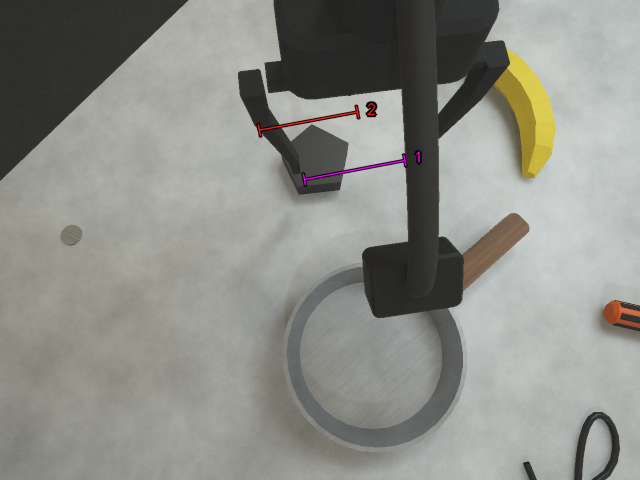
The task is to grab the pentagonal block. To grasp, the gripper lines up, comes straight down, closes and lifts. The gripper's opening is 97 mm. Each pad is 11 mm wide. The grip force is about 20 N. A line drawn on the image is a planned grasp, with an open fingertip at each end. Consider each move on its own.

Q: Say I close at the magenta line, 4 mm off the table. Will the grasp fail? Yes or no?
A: Yes

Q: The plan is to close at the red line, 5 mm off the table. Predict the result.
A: The fingers miss it, and close on air.

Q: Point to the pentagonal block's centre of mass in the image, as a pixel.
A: (315, 161)
